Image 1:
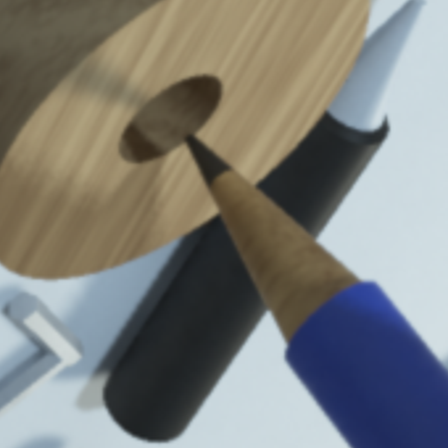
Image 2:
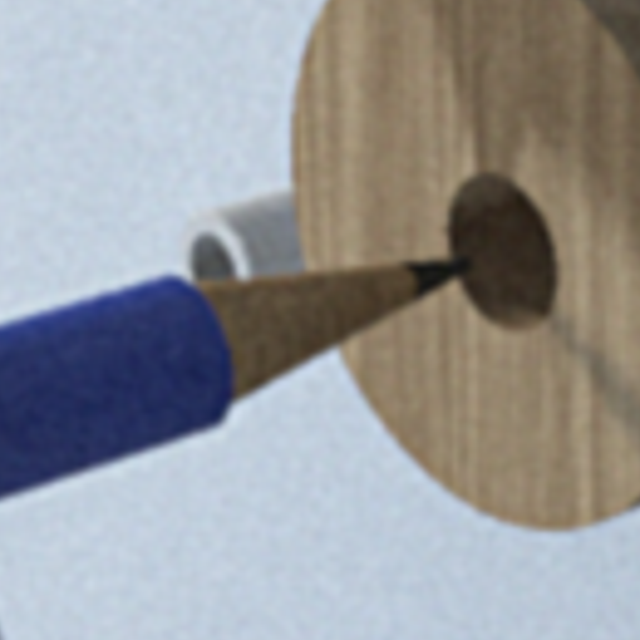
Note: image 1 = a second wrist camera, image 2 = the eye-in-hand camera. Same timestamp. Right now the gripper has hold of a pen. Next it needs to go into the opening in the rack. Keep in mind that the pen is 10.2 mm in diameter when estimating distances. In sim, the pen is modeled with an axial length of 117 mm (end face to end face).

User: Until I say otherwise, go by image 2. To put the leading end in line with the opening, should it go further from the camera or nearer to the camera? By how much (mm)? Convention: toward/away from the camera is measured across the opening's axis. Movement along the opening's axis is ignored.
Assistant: 0.2 mm nearer
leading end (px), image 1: (189, 137)
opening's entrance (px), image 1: (171, 118)
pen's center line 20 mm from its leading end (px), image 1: (312, 297)
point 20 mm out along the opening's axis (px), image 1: (293, 275)
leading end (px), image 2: (468, 263)
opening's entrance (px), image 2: (501, 253)
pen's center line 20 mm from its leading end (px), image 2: (226, 340)
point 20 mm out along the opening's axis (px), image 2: (262, 329)
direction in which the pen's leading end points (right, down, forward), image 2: [0.84, -0.25, 0.48]
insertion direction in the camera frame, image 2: [0.84, -0.25, 0.47]
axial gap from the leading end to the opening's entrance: 2.7 mm
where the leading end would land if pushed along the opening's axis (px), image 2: (499, 253)
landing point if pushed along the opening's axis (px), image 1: (173, 117)
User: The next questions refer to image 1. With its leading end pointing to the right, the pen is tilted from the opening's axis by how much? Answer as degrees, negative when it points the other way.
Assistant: 0
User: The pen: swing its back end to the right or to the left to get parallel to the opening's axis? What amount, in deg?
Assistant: 0°
